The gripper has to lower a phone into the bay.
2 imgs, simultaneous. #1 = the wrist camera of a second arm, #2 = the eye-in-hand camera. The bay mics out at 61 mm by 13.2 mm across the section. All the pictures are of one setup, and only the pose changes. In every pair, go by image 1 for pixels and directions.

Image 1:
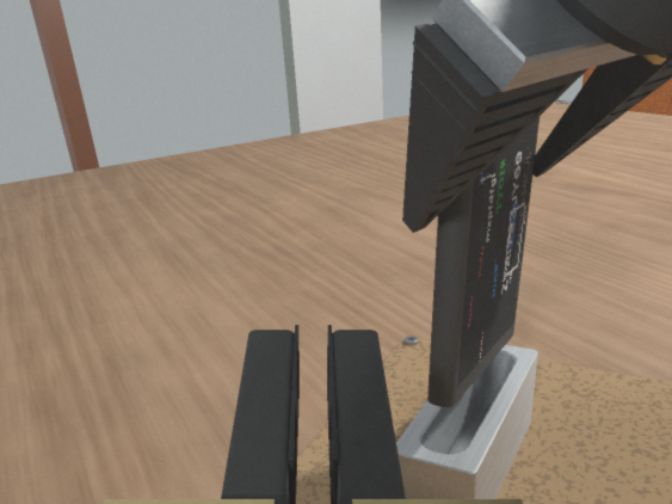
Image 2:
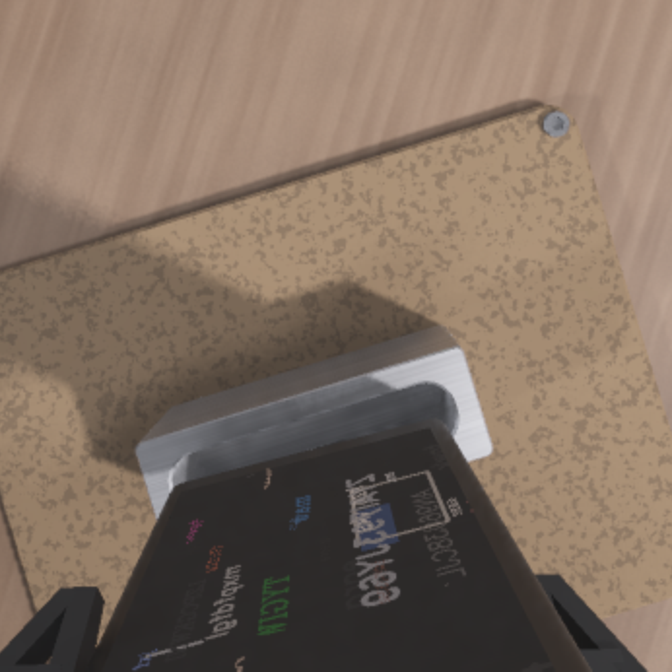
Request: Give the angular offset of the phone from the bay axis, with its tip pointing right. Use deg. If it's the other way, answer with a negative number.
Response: -2.2

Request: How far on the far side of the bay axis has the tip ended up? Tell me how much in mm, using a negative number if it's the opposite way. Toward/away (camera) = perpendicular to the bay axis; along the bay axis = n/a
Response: -0.1

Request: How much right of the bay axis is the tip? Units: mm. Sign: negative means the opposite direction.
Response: 0.2

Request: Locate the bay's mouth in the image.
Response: [472, 395]

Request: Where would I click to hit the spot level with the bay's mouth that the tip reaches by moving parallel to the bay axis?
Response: [472, 395]

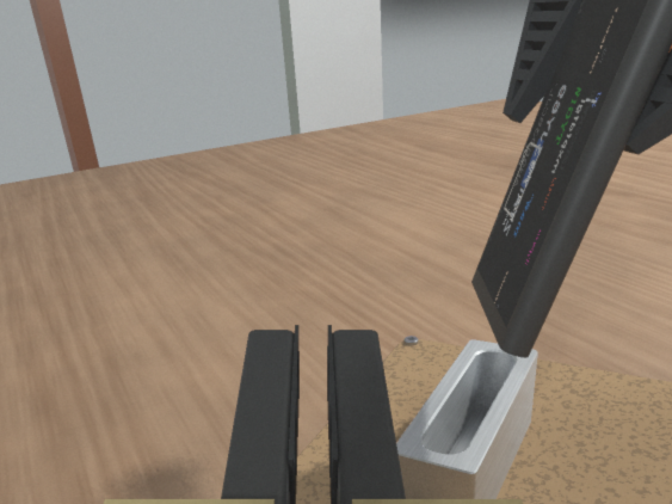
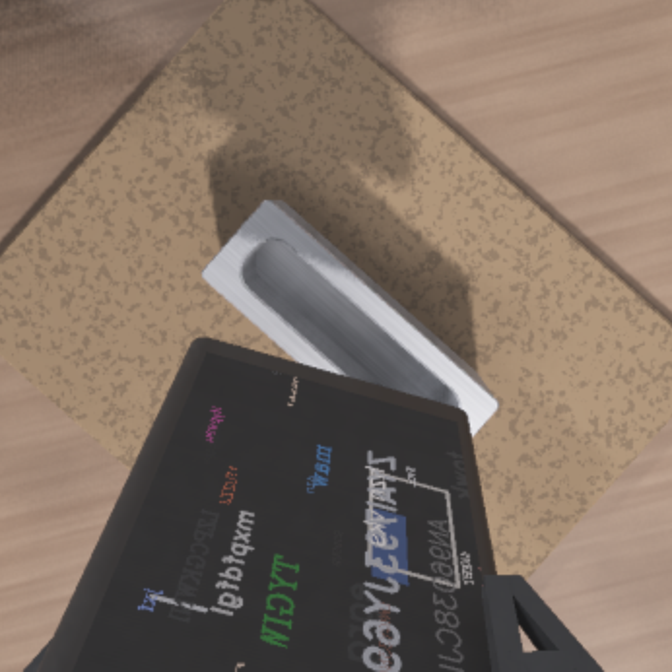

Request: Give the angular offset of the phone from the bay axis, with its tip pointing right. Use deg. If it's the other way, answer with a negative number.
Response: -18.0

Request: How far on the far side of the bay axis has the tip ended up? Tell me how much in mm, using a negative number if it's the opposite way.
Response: -1.5

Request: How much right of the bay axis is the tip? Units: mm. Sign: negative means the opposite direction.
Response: 5.6

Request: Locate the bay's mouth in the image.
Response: [472, 395]

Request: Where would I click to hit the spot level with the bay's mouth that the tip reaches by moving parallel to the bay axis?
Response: [491, 399]
